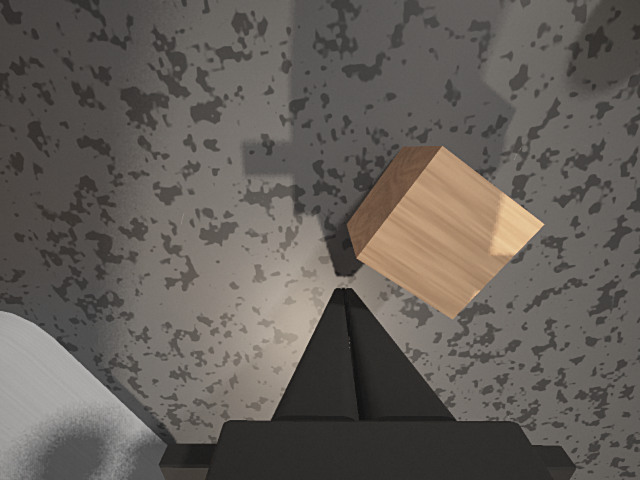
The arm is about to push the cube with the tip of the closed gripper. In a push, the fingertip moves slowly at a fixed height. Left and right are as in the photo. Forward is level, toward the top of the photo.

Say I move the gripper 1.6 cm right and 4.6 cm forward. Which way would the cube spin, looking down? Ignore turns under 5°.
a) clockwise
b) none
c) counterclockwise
a

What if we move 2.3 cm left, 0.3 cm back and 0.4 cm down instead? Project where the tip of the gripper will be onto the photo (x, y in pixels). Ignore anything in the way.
(303, 292)

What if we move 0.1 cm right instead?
(344, 291)

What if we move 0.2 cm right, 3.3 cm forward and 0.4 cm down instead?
(348, 232)

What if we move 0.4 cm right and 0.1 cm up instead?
(350, 292)
